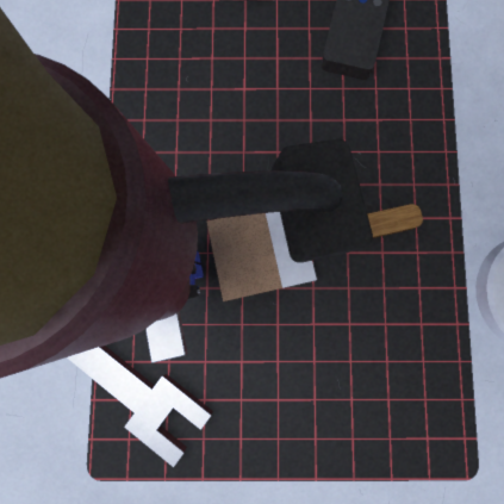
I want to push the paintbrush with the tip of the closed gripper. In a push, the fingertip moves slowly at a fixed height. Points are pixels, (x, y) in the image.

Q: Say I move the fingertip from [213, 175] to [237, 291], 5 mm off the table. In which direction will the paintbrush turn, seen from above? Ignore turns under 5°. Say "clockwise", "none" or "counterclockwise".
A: counterclockwise
